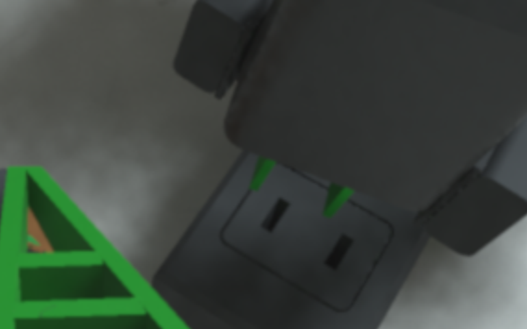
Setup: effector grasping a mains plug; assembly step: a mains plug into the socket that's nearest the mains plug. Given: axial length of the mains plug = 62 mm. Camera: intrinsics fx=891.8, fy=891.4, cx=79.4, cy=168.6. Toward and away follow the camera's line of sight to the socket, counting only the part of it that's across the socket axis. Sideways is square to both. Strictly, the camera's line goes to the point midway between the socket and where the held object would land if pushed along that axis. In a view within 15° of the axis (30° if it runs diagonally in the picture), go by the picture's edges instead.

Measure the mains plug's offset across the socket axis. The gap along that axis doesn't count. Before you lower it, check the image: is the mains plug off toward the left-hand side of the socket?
Yes
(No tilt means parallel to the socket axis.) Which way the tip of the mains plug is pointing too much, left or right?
It points too much to the left.
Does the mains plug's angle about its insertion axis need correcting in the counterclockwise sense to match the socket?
No.
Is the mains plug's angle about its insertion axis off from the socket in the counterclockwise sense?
Yes.
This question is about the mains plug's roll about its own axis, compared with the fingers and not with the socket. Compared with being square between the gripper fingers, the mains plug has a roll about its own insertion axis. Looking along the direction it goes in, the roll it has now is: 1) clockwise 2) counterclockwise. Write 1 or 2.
2
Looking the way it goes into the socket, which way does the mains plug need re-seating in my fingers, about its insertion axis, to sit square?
Clockwise
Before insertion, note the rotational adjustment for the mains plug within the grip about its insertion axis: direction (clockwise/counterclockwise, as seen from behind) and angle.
Clockwise, 15°
